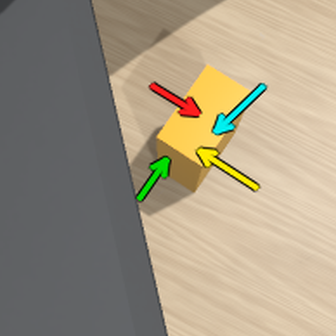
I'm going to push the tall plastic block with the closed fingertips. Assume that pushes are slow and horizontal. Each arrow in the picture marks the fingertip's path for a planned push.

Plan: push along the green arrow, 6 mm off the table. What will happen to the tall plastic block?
It slides, and turns clockwise by about 35° (seen from above).
